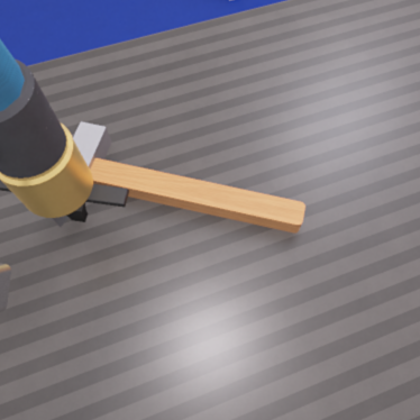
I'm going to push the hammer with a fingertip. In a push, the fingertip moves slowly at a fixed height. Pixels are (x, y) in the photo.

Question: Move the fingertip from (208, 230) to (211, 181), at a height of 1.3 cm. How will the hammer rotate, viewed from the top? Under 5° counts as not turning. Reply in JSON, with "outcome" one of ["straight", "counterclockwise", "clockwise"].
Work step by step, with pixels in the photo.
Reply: In the photo, it goes mostly up.
The center of mass is at (94, 169).
The push's line passes right of the center of mass.
Pushing up, right of the center of mass, turns it counterclockwise.
Answer: {"outcome": "counterclockwise"}
